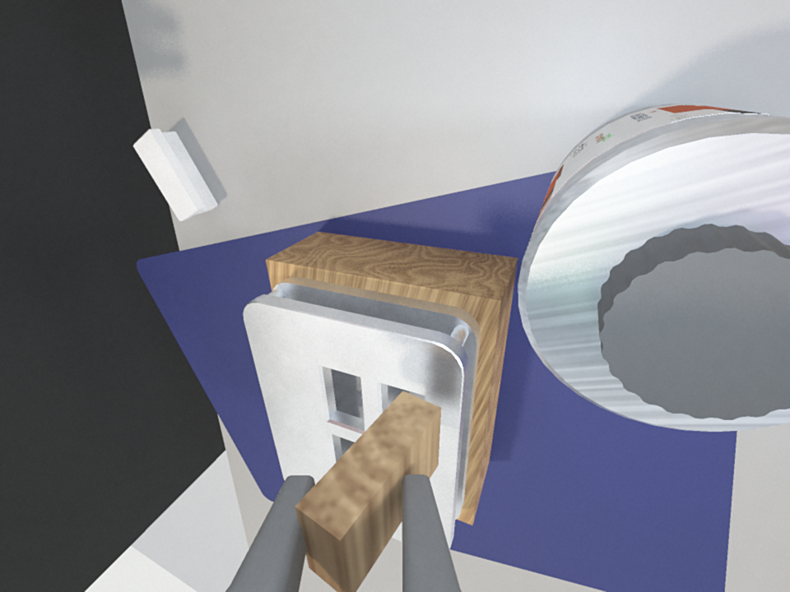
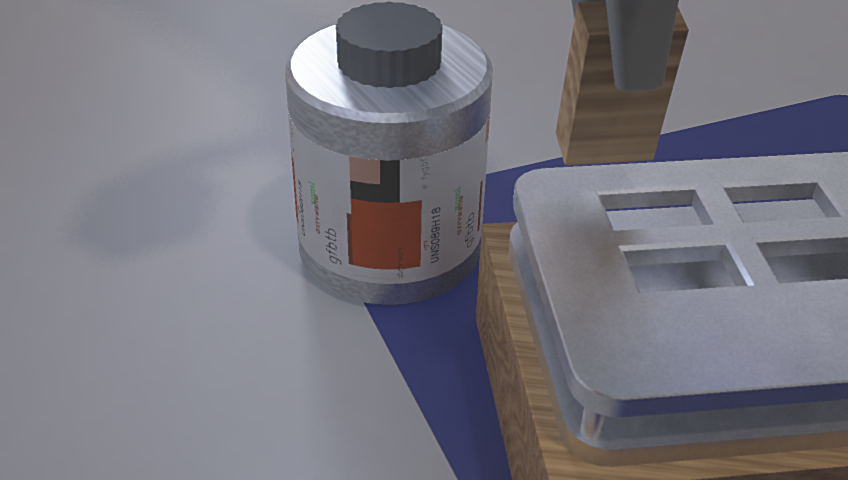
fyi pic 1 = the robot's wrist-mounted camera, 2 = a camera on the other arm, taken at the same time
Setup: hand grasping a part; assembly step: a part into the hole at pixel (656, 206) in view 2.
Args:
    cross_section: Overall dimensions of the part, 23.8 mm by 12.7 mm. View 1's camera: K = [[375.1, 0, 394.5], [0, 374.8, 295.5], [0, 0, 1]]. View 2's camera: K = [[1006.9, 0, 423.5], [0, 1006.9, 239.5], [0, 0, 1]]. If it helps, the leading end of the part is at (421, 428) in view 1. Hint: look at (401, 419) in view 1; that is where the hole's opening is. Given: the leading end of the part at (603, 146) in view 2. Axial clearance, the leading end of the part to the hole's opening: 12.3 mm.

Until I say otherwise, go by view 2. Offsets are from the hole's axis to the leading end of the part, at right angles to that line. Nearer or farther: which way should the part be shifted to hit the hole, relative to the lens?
Nearer
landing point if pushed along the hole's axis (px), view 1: (434, 401)
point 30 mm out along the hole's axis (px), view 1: (360, 492)
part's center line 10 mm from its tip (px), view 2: (609, 118)
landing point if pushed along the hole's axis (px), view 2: (597, 183)

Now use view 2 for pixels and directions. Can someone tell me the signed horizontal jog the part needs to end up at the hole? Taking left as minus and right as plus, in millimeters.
+16.5 mm

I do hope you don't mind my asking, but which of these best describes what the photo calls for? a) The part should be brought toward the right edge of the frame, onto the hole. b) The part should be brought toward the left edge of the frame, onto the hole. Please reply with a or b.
a
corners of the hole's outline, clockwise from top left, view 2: (599, 191), (695, 186), (715, 222), (614, 228)

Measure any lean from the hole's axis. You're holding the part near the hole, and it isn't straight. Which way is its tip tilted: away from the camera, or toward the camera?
away
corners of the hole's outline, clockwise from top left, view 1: (379, 384), (423, 397), (422, 453), (382, 439)

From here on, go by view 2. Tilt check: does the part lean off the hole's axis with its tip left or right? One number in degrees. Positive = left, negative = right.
3.0

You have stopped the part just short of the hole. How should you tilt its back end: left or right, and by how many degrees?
Left, 3.0°

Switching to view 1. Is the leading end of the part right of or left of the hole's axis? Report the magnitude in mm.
6.9 mm right

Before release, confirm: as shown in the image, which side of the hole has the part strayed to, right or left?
Right
